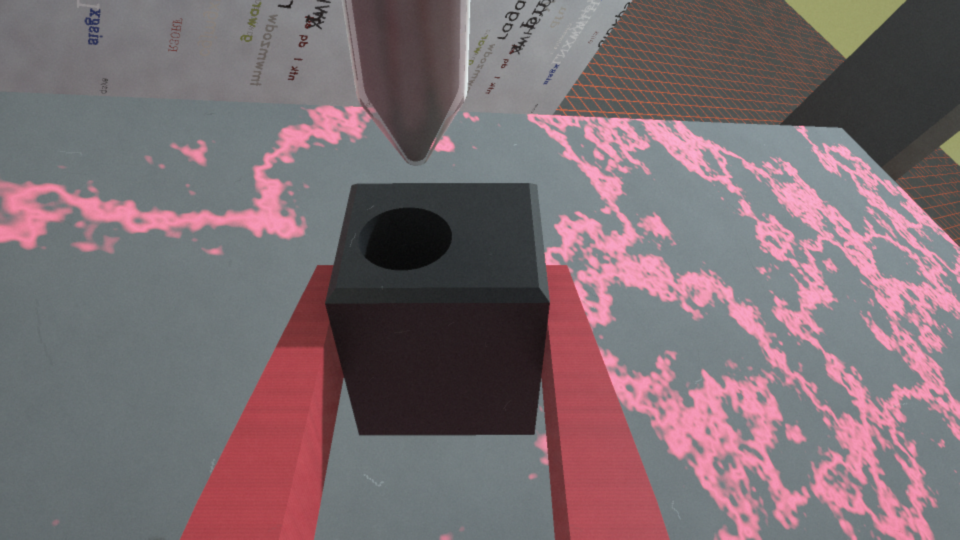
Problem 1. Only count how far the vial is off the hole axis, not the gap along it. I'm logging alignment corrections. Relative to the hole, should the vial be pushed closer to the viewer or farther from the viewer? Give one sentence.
It should be pushed closer to the viewer.
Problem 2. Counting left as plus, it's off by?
-3.4 mm
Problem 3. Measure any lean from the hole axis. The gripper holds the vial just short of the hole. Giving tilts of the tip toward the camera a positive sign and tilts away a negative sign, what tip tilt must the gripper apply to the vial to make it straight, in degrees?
+11.9°
